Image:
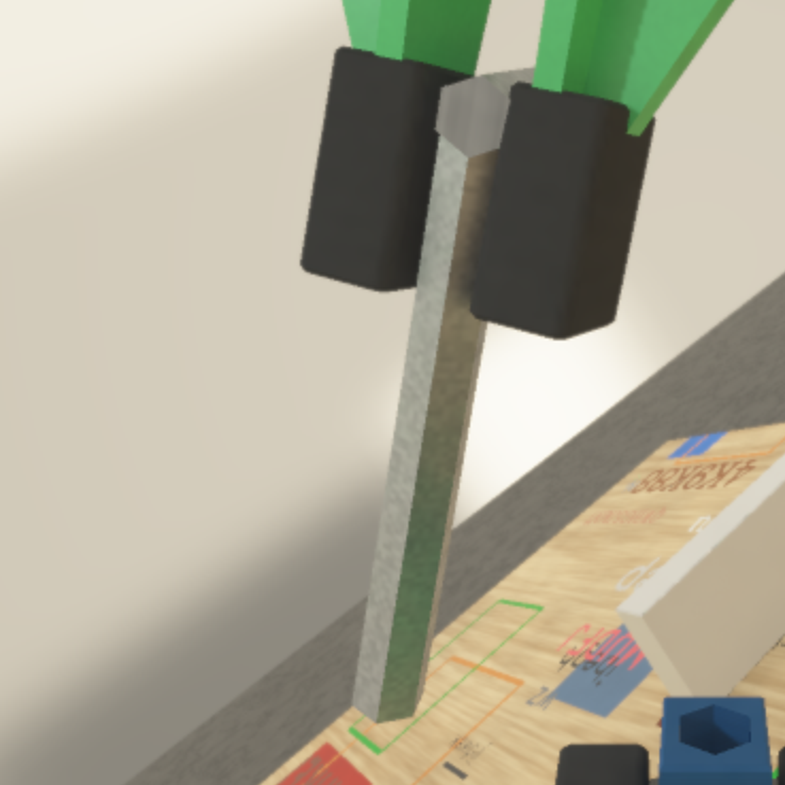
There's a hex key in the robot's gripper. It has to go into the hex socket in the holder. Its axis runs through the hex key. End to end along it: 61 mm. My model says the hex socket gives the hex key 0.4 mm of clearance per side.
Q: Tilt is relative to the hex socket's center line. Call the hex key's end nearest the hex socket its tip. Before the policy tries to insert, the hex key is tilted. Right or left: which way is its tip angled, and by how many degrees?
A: Left, 11.1 degrees
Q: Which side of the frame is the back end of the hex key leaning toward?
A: Right
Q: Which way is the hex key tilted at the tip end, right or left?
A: Left
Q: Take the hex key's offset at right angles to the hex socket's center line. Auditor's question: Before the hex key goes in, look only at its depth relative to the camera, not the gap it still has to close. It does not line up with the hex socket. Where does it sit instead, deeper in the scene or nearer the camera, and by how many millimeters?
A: Deeper in the scene, 8.2 mm
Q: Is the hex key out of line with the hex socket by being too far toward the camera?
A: No
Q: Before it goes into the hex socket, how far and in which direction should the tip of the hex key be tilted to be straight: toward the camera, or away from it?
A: 7.7° toward the camera
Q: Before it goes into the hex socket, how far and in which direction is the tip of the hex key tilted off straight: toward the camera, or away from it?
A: 7.7° away from the camera
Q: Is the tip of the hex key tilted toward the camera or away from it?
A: away
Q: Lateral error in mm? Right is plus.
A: -30.4 mm
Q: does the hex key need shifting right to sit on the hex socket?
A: yes
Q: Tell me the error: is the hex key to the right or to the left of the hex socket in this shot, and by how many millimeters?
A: To the left, 30.4 millimeters
